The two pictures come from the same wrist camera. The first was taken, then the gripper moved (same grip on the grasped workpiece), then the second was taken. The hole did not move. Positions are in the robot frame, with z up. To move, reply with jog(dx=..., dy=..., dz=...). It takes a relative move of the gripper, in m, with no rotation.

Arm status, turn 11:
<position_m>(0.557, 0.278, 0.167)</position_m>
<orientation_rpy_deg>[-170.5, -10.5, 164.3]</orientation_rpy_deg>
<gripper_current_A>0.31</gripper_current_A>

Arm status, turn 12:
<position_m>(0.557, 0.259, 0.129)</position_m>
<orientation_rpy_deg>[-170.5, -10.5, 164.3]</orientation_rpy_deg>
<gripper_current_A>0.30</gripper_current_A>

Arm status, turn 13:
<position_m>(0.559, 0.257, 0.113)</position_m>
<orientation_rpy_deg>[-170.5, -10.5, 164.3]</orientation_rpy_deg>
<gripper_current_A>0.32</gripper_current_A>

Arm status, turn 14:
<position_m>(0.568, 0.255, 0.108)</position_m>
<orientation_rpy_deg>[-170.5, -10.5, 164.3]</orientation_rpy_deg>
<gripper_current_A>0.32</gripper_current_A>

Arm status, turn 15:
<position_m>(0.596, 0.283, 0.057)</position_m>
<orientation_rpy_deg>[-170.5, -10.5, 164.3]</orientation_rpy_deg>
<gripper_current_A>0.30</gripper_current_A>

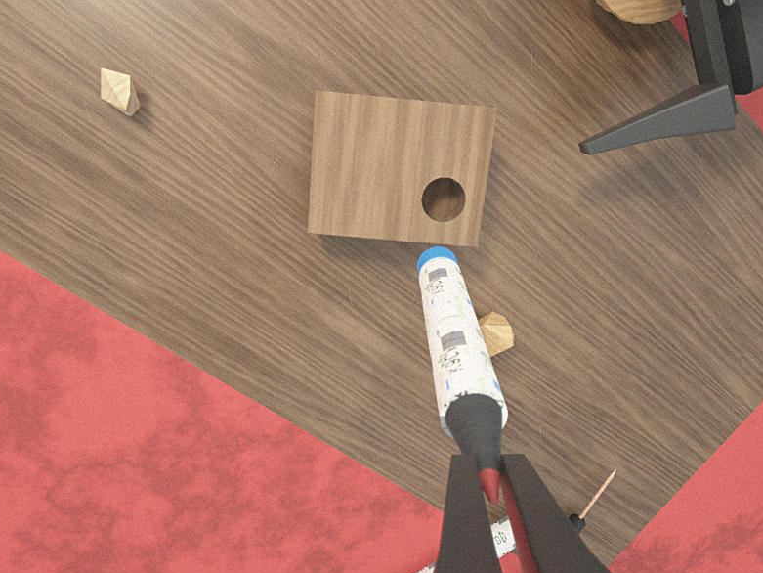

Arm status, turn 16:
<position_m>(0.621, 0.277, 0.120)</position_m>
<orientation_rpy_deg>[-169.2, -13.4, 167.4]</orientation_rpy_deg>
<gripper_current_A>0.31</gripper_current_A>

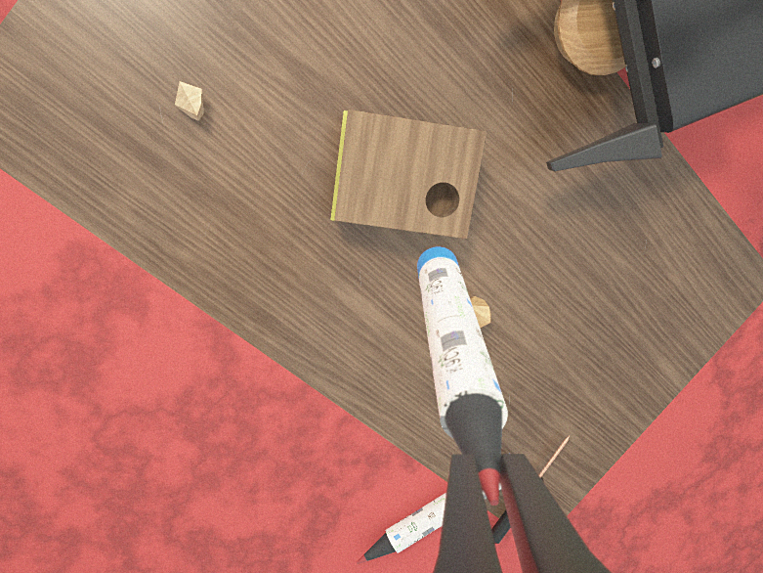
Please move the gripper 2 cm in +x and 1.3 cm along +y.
jog(dx=0.020, dy=0.013, dz=0.000)

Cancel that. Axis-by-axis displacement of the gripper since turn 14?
(0.053, 0.022, 0.012)
